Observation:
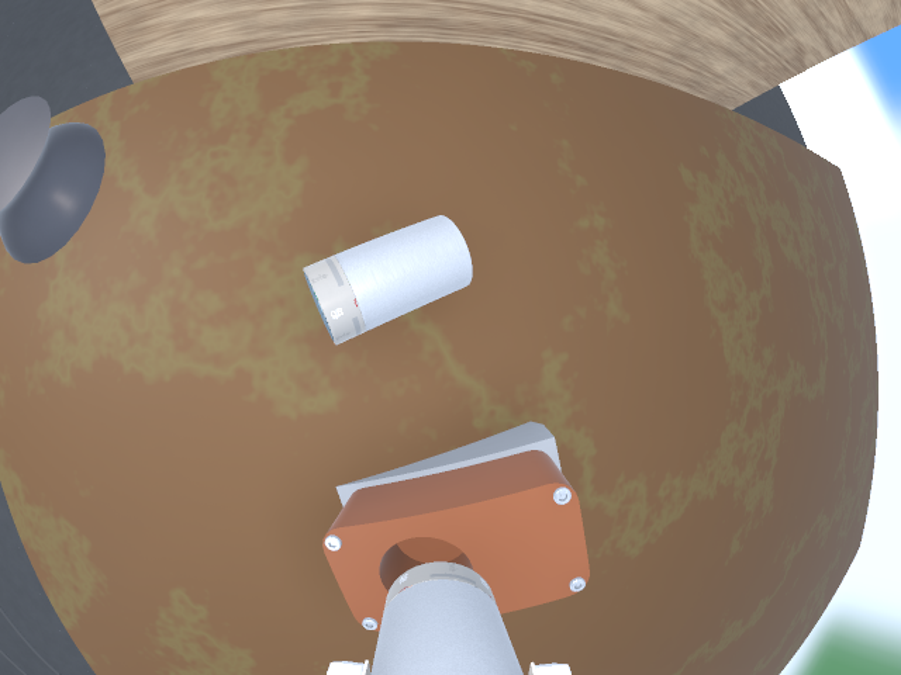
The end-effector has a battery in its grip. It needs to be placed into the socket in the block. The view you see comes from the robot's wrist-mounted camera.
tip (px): (440, 607)
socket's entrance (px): (426, 575)
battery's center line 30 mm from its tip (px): (444, 663)
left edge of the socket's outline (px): (379, 569)
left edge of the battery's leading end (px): (386, 602)
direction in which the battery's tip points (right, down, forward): [-0.06, 0.18, 0.98]
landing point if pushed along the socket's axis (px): (442, 569)

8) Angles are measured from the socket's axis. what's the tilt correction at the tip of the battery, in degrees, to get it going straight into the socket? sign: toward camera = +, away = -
+12°

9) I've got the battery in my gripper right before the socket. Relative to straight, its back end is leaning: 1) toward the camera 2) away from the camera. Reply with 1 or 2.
1

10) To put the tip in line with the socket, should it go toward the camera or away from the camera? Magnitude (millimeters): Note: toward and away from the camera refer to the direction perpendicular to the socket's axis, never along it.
away, 3.7 mm
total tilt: 12°
